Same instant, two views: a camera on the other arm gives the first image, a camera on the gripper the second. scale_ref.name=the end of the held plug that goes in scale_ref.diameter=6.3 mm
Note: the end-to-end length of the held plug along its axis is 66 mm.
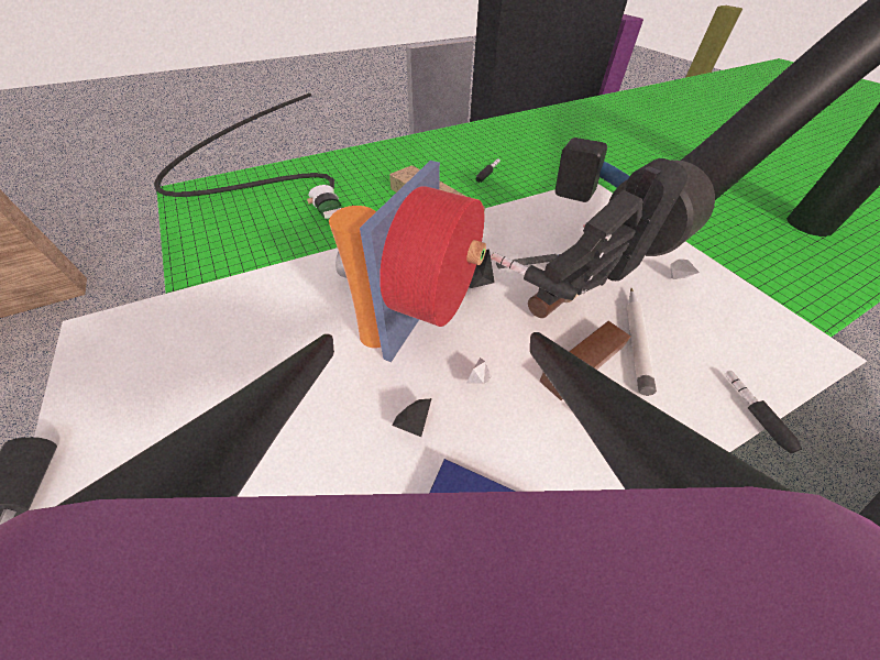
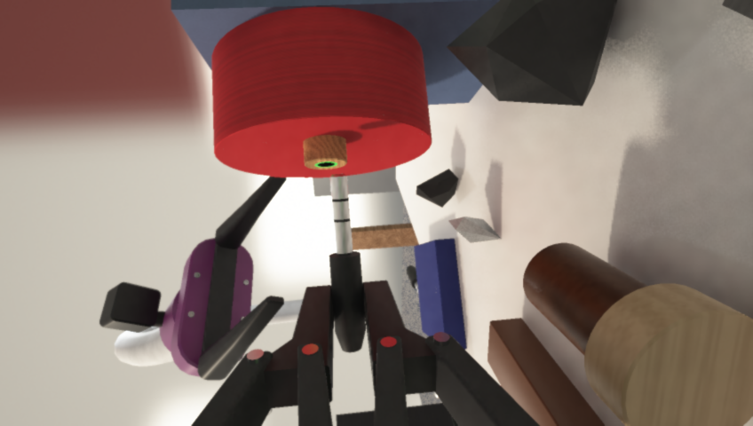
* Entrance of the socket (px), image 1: (482, 254)
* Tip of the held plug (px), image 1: (492, 255)
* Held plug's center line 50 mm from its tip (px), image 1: (553, 284)
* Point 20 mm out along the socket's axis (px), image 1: (508, 262)
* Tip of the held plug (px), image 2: (338, 174)
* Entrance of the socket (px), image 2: (326, 164)
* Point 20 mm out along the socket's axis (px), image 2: (329, 215)
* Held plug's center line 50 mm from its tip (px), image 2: (348, 306)
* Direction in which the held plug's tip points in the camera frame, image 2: [-0.07, -0.99, -0.09]
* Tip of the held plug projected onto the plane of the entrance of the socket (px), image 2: (337, 158)
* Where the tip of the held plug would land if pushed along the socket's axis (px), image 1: (485, 253)
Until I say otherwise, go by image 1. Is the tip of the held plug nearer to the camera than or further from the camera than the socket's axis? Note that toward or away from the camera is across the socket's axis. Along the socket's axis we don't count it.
Further
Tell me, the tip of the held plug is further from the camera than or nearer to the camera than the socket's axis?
Further
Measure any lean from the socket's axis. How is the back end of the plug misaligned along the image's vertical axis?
Tilted down
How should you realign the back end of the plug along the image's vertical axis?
Tilt it up
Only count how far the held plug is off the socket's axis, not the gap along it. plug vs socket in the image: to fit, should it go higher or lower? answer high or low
low
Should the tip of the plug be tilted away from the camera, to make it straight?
No
